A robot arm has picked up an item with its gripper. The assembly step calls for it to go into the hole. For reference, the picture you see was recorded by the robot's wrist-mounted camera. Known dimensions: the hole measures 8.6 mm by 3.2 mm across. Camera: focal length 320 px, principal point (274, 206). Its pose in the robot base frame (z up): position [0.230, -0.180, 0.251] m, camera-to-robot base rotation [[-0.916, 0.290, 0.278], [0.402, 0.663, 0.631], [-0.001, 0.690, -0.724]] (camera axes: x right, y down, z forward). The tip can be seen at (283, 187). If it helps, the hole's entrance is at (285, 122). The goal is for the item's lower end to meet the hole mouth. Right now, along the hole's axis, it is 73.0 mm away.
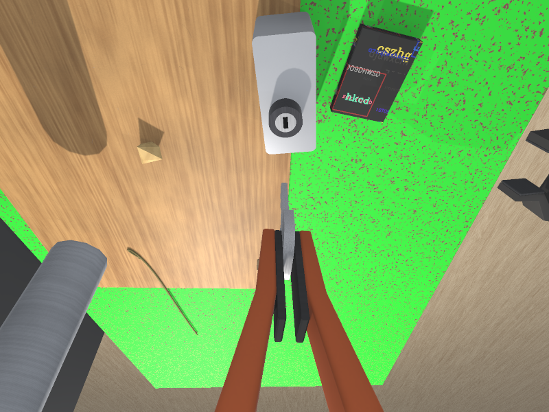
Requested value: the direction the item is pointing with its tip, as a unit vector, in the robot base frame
[0.07, 0.18, -0.98]

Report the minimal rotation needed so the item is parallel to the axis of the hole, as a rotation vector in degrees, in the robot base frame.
[-10, 4, 0]

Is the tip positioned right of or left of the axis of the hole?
left

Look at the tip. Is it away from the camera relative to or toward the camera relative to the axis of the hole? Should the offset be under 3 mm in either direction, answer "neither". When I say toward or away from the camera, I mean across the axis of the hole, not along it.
toward

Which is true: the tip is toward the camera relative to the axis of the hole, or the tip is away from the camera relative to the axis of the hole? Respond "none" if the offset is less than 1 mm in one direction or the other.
toward

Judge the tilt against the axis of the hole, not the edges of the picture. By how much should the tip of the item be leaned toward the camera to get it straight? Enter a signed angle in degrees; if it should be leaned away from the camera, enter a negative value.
11.0°

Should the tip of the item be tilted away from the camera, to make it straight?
No

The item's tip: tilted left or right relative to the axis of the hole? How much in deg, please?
0.4 deg left

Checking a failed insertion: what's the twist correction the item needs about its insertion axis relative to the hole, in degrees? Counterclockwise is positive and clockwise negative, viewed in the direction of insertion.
10.1°

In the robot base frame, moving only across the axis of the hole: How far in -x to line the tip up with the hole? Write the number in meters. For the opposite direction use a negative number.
0.0003

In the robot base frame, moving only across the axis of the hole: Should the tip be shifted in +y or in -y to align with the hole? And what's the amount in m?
0.0066 m +y

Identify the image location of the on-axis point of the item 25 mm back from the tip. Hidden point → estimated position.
(284, 215)

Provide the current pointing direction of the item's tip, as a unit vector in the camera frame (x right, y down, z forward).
[0.00, -0.54, 0.84]

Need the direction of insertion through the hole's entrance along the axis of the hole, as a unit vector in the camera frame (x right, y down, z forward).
[0.00, -0.69, 0.72]

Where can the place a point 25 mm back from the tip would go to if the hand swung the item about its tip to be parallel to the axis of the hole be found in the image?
(284, 224)

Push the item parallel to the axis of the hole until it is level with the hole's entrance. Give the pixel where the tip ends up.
(281, 114)
